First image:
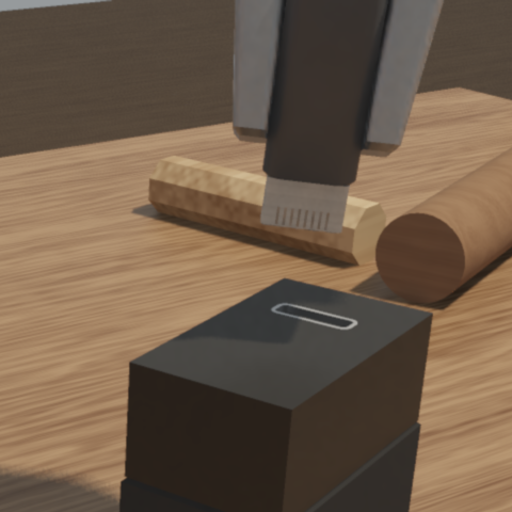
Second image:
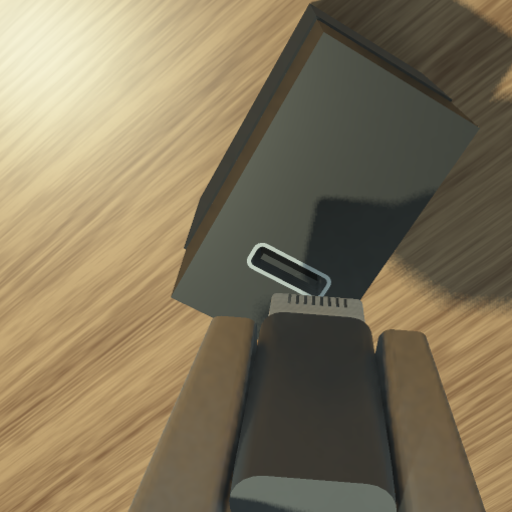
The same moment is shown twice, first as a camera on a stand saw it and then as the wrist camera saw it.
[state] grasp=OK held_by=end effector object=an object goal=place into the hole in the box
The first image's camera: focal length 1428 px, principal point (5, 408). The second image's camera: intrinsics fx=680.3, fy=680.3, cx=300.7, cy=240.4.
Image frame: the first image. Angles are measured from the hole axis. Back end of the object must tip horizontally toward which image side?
Left

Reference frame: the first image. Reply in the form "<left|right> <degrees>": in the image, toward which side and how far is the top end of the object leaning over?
right 4

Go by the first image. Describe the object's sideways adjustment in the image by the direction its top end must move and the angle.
Left, 4°

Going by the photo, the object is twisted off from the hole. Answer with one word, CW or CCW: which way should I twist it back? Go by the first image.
CW

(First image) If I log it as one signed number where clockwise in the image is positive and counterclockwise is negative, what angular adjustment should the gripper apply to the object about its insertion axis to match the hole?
26°

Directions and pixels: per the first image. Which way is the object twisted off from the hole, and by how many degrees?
Counterclockwise, 26°

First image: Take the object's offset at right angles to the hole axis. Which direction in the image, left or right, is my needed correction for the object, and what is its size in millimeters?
Right, 4.1 mm

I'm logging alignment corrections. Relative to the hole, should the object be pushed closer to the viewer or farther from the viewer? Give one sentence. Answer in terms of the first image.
It should be pushed farther from the viewer.

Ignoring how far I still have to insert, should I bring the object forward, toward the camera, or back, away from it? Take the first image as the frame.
I should bring it back.

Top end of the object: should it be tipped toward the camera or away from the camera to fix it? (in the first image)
away
